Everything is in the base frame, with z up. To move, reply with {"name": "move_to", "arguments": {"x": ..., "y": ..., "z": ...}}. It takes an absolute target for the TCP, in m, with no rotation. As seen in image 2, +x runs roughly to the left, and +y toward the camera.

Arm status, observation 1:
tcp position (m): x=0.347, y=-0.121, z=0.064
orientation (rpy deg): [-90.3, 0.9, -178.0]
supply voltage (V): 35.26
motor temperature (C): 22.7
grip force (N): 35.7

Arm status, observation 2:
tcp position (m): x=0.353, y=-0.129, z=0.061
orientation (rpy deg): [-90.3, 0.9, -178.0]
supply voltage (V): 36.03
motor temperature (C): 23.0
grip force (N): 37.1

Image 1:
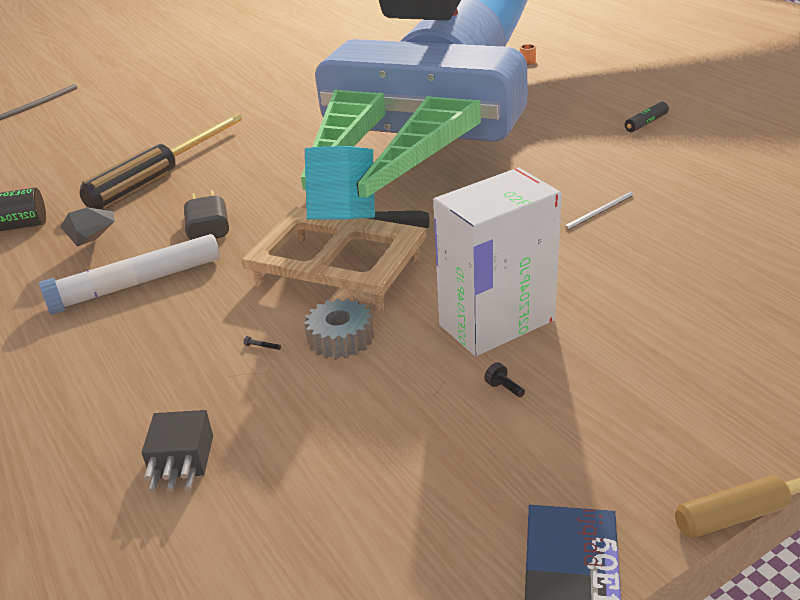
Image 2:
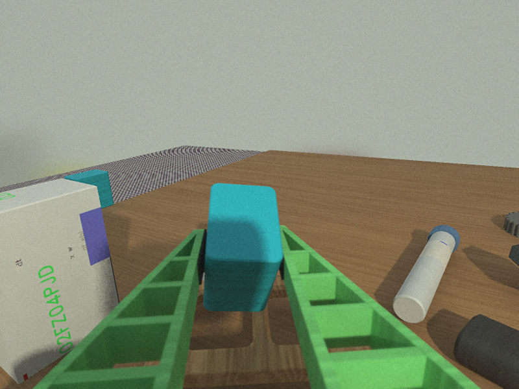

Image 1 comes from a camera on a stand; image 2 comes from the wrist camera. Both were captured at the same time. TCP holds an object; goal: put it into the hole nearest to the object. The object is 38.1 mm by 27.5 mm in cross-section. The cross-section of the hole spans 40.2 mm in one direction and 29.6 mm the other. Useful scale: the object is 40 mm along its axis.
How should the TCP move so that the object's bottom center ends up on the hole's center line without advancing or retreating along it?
{"name": "move_to", "arguments": {"x": 0.361, "y": -0.126, "z": 0.061}}
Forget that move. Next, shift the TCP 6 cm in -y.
{"name": "move_to", "arguments": {"x": 0.353, "y": -0.189, "z": 0.061}}
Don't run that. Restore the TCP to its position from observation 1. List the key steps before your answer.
Now at x=0.353, y=-0.129, z=0.061
Move by x=-0.006, y=0.008, z=0.003
x: 0.353 - 0.006 = 0.347
y: -0.129 + 0.008 = -0.121
z: 0.061 + 0.003 = 0.064
Answer: {"name": "move_to", "arguments": {"x": 0.347, "y": -0.121, "z": 0.064}}
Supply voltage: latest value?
36.03 V
